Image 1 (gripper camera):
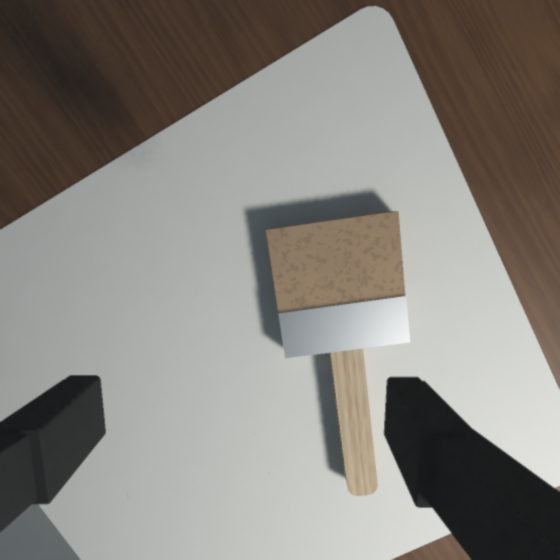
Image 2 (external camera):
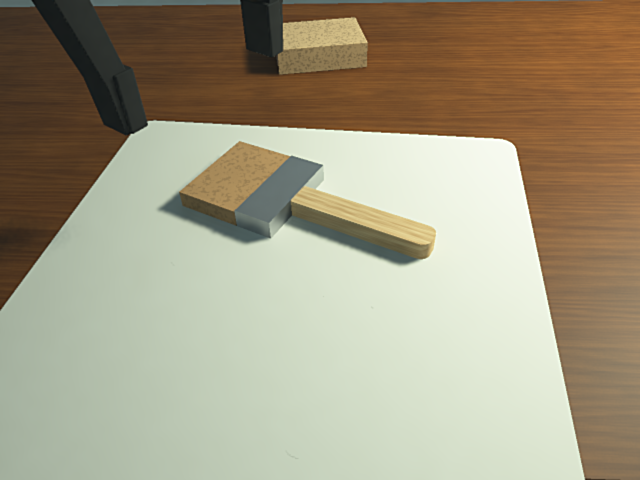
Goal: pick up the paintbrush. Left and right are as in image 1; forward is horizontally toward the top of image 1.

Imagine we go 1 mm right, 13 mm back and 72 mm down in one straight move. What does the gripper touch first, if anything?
Nothing
